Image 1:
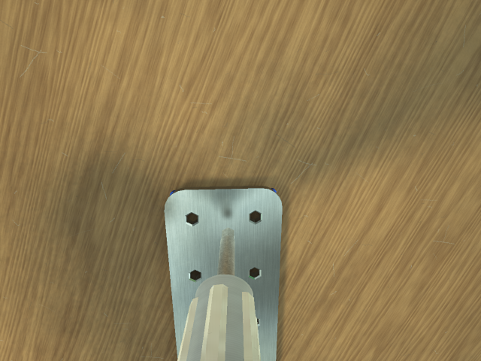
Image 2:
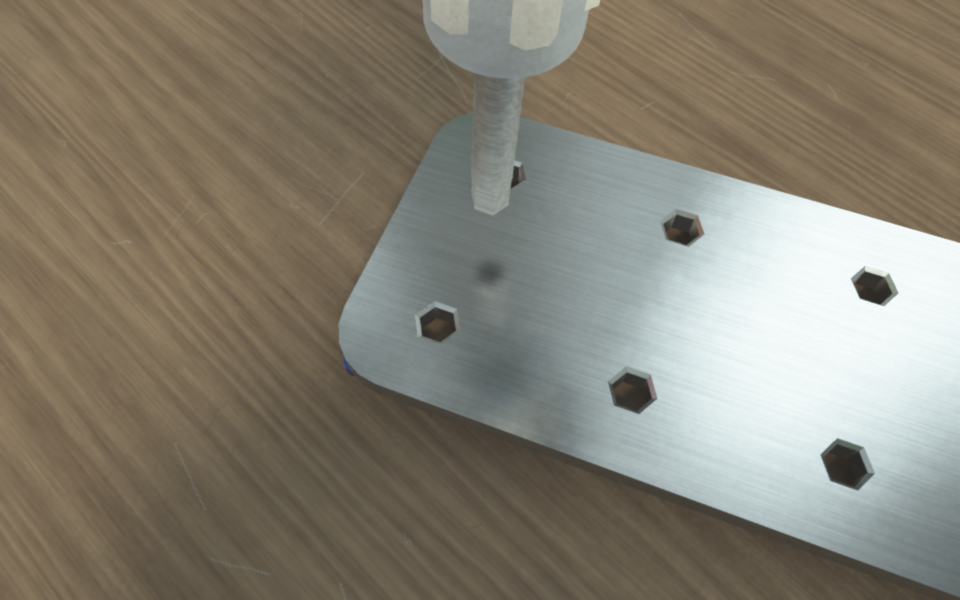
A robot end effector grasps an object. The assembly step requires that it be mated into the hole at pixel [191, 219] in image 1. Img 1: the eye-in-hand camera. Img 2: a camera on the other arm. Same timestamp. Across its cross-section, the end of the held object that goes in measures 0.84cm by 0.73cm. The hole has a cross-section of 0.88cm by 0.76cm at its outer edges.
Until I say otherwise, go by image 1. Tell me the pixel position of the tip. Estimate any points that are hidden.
[228, 232]

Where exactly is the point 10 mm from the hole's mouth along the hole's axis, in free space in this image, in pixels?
[189, 225]

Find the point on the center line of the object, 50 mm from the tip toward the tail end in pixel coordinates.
[224, 293]

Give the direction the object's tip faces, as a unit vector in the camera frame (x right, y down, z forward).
[-0.02, -0.32, 0.95]

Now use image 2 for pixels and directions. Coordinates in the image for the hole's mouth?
[437, 322]

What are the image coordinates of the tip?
[489, 199]

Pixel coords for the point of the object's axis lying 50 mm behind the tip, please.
[503, 27]

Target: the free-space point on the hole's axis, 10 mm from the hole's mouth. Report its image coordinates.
[434, 301]

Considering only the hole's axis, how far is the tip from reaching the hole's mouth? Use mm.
16 mm

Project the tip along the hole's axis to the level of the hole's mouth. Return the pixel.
[489, 239]

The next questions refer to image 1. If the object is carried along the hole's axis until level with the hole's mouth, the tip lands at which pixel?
[227, 222]

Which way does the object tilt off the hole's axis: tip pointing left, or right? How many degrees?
Right, 1.9°

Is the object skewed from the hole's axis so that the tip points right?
Yes

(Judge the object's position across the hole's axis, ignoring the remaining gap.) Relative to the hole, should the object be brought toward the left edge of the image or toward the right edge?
It should be brought toward the left edge.

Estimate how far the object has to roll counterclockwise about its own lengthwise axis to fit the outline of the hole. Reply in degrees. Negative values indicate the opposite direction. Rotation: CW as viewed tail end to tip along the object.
0.0

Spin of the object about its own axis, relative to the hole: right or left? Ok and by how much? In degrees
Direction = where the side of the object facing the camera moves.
0.0°

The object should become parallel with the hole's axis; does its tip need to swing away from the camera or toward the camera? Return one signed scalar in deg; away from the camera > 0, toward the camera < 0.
4.2

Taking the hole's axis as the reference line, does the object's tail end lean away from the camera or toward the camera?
Away

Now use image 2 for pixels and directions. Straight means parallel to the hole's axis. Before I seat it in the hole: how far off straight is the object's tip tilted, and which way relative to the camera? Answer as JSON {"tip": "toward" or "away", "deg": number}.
{"tip": "away", "deg": 4.0}

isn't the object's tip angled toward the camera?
no
